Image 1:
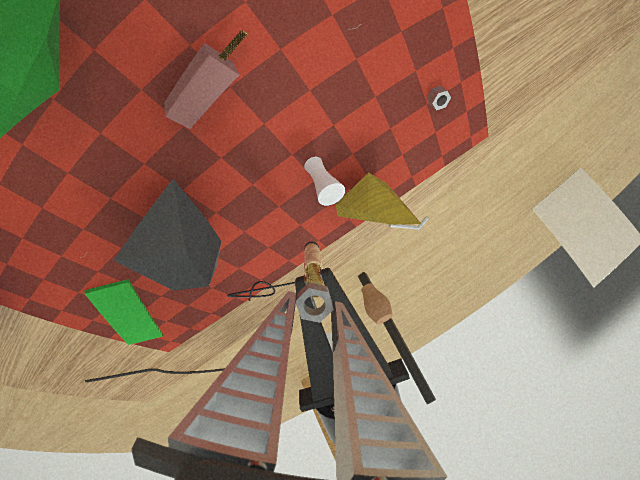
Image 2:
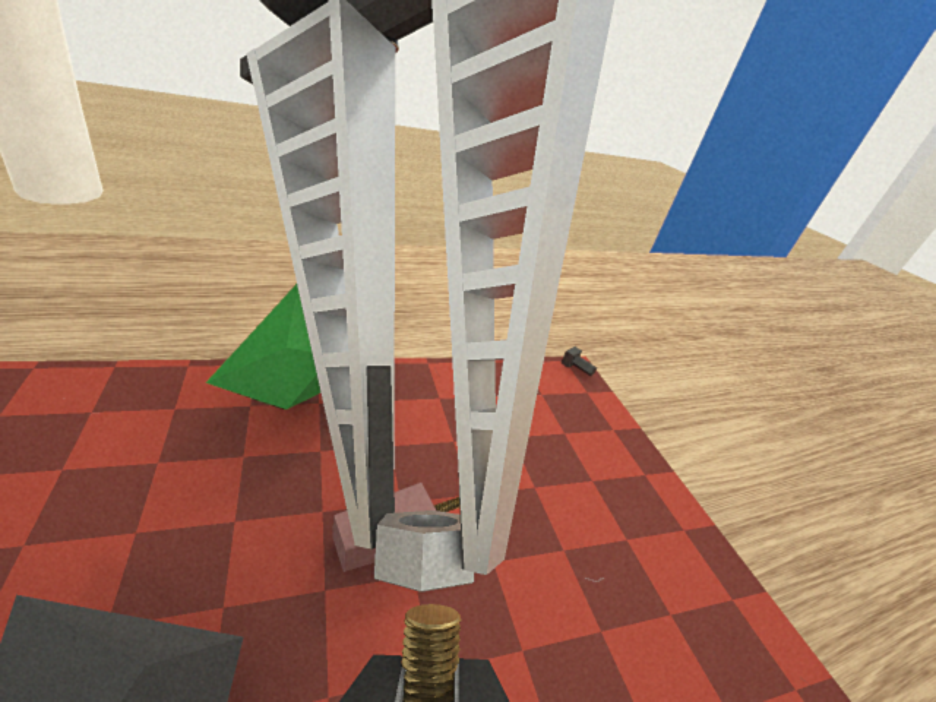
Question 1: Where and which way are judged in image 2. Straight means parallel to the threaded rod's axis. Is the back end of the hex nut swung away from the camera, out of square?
No
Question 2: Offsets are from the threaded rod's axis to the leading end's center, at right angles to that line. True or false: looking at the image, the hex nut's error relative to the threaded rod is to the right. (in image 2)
False
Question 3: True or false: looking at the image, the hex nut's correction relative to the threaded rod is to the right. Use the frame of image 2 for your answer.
True
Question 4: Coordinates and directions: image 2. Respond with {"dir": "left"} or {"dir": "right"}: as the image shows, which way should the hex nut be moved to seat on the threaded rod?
{"dir": "right"}
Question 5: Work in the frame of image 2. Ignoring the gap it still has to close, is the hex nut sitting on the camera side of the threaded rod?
Yes
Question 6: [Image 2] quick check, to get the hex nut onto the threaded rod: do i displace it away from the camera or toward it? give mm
away from the camera, 2.8 mm
